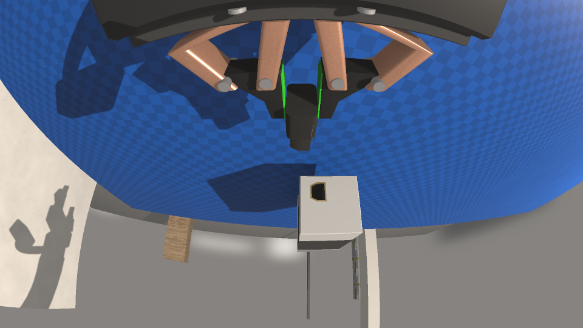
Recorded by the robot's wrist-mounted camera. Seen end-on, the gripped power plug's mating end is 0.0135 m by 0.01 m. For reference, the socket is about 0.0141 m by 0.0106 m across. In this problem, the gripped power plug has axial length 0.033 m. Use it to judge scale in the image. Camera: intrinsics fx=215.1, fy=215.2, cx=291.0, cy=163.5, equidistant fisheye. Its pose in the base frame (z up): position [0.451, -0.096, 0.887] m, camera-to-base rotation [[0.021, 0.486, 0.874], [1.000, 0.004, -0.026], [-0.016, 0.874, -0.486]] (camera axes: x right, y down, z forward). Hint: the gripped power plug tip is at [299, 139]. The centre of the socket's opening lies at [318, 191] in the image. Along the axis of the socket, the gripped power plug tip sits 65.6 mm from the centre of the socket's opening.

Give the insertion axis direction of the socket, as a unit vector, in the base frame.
[1.00, 0.00, 0.00]
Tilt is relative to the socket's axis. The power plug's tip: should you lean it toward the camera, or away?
toward
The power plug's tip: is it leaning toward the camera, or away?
away
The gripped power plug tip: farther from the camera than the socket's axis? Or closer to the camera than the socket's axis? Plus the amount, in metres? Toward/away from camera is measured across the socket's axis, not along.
farther, 0.0012 m
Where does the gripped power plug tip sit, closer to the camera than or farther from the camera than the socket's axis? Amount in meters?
farther, 0.0012 m
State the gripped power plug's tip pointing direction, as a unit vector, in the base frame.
[1.00, -0.01, -0.09]
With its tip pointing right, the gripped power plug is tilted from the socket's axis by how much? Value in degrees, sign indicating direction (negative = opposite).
-1.5
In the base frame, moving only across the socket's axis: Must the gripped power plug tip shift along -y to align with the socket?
no
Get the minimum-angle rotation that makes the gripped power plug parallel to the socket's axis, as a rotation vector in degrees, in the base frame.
[0, -5, 1]
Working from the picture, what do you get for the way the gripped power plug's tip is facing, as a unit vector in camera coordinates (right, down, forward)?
[0.01, 0.40, 0.91]
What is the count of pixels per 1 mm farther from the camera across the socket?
1.2
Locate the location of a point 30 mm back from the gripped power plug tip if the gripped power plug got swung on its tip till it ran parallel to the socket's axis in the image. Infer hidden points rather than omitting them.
[300, 98]
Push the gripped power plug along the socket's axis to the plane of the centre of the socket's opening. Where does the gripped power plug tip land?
[298, 187]
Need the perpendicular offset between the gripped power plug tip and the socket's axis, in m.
0.0159 m
